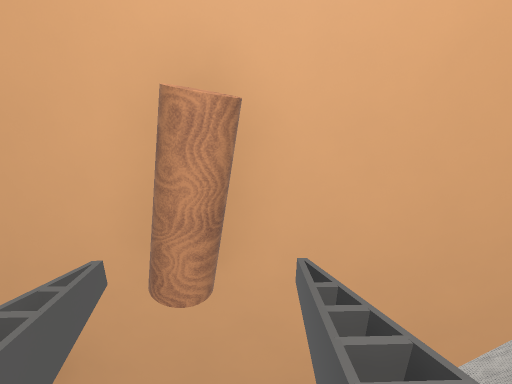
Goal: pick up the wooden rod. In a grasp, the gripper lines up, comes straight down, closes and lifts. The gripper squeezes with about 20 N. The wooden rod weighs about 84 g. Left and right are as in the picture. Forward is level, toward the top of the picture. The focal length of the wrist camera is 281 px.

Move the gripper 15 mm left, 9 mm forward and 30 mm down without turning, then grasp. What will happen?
The fingers miss it, and close on air.

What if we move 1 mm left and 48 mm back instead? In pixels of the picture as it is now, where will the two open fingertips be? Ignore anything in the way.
(122, 363) and (288, 359)

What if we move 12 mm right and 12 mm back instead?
(140, 298) and (323, 294)

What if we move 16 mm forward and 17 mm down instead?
(117, 215) and (291, 214)

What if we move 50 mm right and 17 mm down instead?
(237, 246) and (399, 245)

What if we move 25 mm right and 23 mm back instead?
(175, 316) and (351, 313)

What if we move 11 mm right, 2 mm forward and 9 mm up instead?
(125, 281) and (331, 278)

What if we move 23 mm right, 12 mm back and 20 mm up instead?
(153, 338) and (370, 333)
